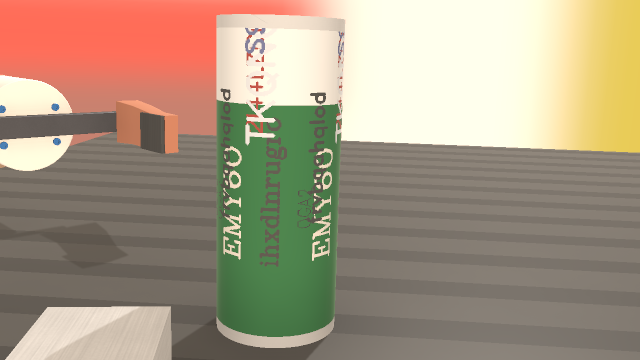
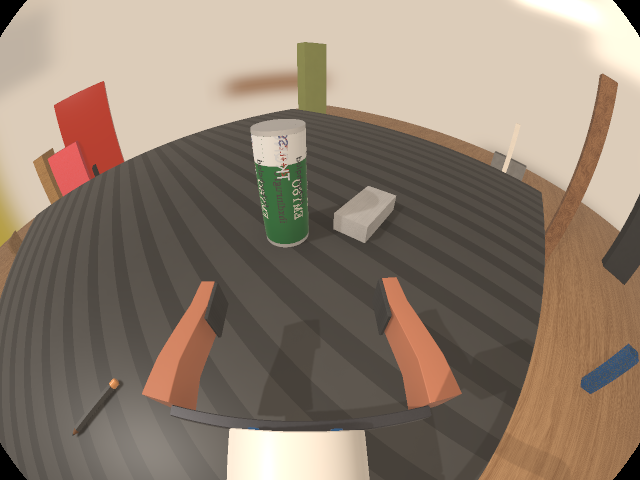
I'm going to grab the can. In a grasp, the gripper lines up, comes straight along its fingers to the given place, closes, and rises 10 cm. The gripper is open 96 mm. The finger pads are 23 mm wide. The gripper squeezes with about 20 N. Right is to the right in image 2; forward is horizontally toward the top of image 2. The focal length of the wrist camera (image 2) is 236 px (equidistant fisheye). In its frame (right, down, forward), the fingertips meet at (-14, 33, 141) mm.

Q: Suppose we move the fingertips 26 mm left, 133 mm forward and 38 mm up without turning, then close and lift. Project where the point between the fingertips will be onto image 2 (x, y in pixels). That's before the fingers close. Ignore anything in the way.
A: (279, 154)

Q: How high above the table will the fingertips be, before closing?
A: 105 mm

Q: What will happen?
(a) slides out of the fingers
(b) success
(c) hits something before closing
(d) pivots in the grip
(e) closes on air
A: b

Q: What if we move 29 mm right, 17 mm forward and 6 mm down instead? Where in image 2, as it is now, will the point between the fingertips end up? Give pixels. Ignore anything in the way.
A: (342, 279)

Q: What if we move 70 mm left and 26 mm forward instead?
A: (207, 261)

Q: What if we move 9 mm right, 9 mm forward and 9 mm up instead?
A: (311, 273)

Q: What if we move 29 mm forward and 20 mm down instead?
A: (301, 278)
